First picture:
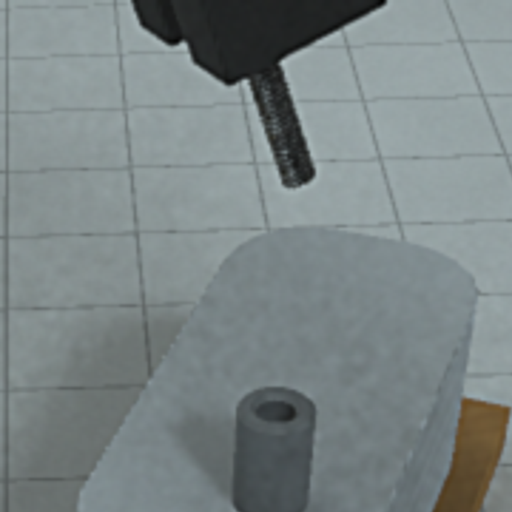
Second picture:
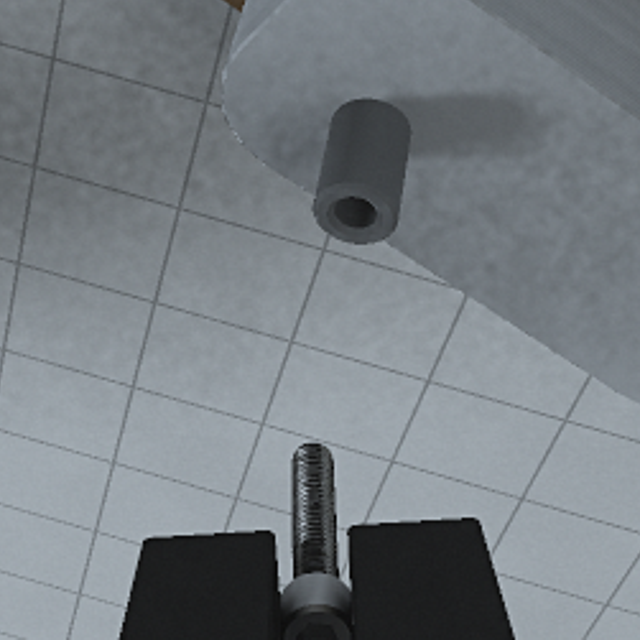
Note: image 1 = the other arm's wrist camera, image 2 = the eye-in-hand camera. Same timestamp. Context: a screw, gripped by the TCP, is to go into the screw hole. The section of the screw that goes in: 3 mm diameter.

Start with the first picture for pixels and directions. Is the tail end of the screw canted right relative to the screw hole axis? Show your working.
Tip at (299, 179)
10 mm back along its center line: (263, 69)
If it were straight, that would be at (309, 65)
The difference has a component of 45.2 px left
At about 12.67 px/mm, that's 45.2 / 12.67 = 3.6 mm
Its tail end leans asin(3.6 / 10) = 21° that way, so its tip points right
=> no
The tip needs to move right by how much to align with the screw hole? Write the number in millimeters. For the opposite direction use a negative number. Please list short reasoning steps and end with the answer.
Tip at (299, 179), screw hole at (276, 407)
Gap along the axis ≈ 22.9 mm
Pushed straight in, it lands at (281, 405)
Its miss has a component of 4.8 px right
Scale that way ≈ 10.99 px/mm
Offset = 4.8 / 10.99 = 0.4 mm
=> -0.4
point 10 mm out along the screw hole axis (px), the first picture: (284, 314)
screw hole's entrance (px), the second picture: (354, 217)
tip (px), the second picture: (312, 459)
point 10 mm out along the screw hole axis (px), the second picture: (337, 311)
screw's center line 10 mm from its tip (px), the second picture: (315, 558)
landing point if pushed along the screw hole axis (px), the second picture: (355, 221)
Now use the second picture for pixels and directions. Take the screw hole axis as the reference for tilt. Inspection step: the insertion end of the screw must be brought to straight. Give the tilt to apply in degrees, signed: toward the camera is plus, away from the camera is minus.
20°
